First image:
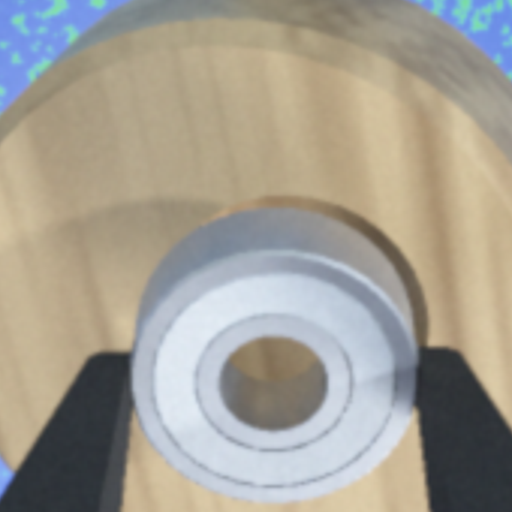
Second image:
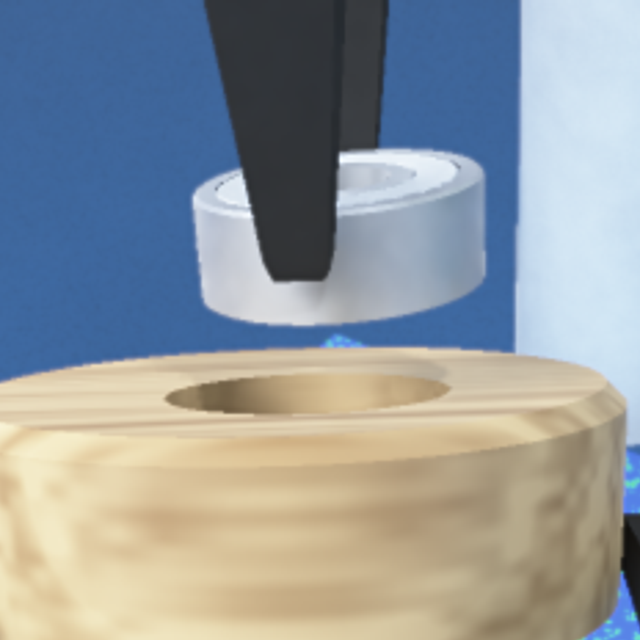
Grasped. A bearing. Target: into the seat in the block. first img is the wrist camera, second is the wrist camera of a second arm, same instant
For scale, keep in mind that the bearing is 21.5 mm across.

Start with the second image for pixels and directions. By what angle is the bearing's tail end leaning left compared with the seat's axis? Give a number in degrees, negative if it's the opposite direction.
3
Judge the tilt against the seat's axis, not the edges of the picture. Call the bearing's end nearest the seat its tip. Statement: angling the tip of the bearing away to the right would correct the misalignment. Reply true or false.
false
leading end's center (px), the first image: (273, 335)
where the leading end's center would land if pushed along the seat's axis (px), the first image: (293, 290)
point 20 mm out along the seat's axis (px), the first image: (242, 443)
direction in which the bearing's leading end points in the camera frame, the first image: [0.05, -0.54, 0.84]
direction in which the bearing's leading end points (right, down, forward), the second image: [0.10, 0.87, 0.48]
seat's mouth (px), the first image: (293, 322)
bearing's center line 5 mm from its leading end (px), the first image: (273, 366)
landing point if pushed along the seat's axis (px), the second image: (343, 391)
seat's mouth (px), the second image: (306, 392)
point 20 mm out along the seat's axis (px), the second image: (300, 122)
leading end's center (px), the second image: (342, 282)
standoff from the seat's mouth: 8.3 mm
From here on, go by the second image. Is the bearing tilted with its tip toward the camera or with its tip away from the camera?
It's tilted 11° with its tip away from the camera.
